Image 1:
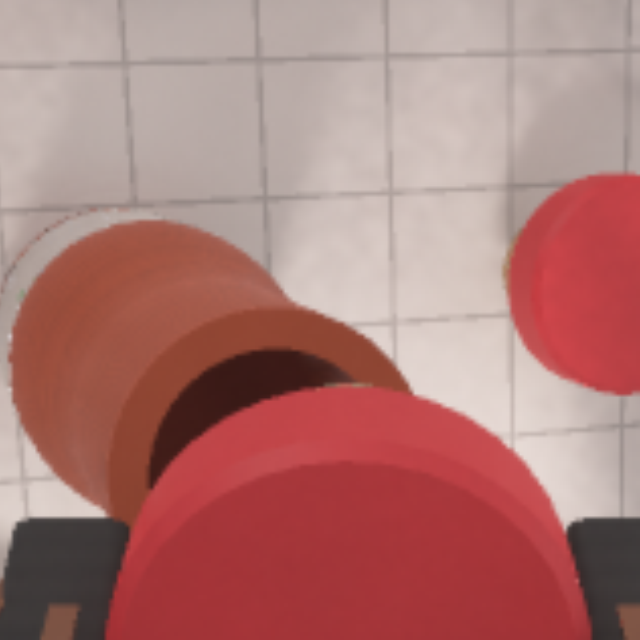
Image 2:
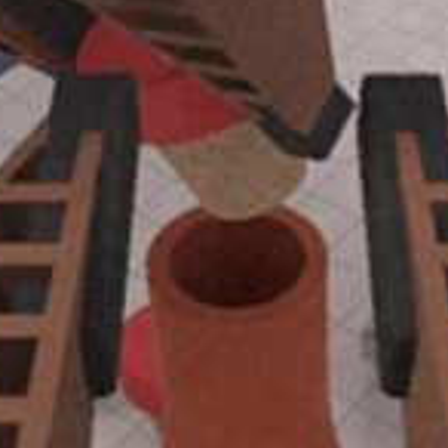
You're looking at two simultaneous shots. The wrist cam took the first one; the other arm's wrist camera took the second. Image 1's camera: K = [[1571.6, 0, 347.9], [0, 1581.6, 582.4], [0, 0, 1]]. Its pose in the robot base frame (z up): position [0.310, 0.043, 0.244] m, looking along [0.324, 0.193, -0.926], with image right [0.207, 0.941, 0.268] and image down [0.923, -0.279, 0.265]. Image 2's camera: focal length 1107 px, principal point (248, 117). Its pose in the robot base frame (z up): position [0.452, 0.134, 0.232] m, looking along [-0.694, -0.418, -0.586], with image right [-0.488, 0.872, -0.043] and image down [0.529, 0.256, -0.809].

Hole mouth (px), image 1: (272, 474)
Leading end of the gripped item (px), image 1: (348, 485)
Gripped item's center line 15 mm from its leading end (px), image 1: (348, 570)
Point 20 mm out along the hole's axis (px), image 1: (332, 528)
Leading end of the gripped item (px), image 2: (254, 180)
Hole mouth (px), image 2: (236, 257)
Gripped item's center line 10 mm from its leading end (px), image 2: (229, 127)
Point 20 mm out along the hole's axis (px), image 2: (230, 156)
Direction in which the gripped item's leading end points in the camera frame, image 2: [0.36, 0.78, 0.52]
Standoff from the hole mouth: 15 mm
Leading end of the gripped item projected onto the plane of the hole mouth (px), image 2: (258, 257)
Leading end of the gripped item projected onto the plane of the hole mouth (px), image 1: (300, 448)
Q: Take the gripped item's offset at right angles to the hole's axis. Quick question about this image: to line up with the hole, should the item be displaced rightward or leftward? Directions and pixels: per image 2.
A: It should be displaced leftward.
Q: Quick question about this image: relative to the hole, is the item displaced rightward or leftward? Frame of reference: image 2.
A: It's displaced rightward.
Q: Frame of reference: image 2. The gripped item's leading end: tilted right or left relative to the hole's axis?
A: Right
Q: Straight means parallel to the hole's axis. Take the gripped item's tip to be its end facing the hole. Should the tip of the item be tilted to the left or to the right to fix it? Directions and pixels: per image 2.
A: The tip should be tilted to the left.
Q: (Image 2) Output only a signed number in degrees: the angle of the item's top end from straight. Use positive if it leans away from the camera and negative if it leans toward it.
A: 3
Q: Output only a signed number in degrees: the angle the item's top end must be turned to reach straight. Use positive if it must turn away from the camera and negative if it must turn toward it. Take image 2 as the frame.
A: -3
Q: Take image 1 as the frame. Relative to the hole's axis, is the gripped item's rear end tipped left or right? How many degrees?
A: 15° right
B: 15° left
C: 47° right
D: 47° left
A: B
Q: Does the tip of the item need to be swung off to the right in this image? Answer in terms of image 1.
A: No.
